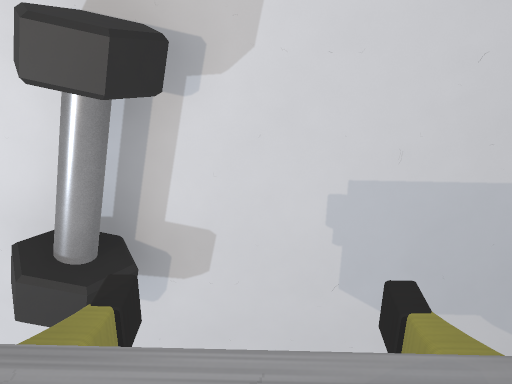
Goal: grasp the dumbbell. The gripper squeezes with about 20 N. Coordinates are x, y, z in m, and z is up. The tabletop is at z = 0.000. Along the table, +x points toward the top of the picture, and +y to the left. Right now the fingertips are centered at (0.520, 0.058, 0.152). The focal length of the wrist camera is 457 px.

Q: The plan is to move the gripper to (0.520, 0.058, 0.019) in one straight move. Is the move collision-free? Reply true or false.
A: true
